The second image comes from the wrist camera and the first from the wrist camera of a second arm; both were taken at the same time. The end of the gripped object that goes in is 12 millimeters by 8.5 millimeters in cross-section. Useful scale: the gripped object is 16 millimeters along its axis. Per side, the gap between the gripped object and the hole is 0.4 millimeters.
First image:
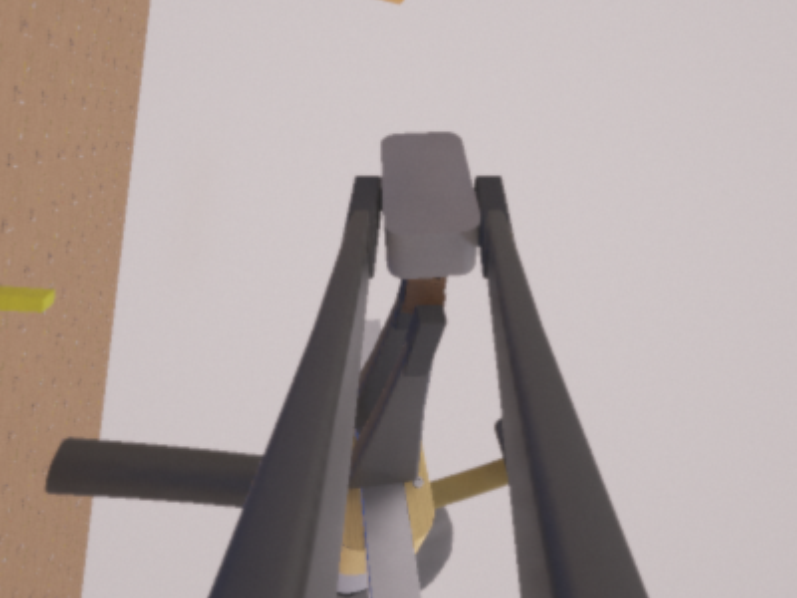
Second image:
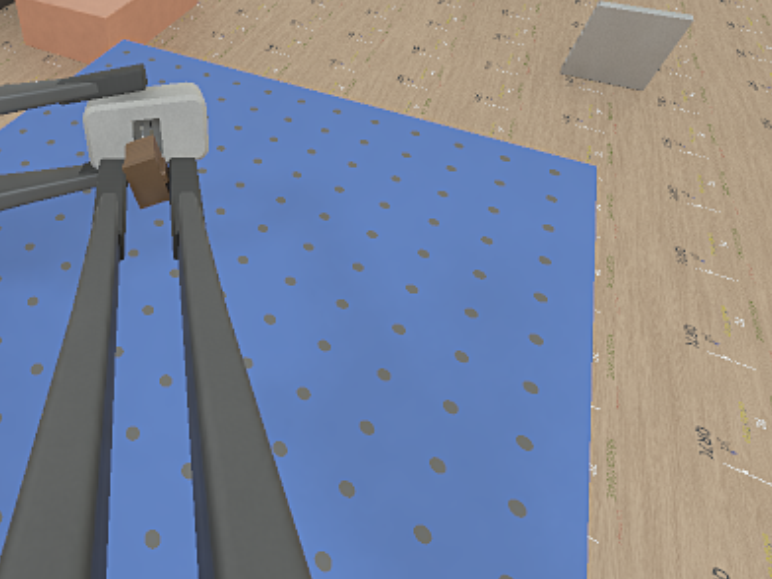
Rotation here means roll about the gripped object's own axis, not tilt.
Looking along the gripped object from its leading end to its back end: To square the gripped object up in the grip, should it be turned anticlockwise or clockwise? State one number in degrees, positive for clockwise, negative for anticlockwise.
-20

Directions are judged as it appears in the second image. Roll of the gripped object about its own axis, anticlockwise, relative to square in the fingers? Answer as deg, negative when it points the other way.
20

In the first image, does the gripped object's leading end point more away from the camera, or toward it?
toward

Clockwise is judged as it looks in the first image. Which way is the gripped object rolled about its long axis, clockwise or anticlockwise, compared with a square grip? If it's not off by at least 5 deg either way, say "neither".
clockwise
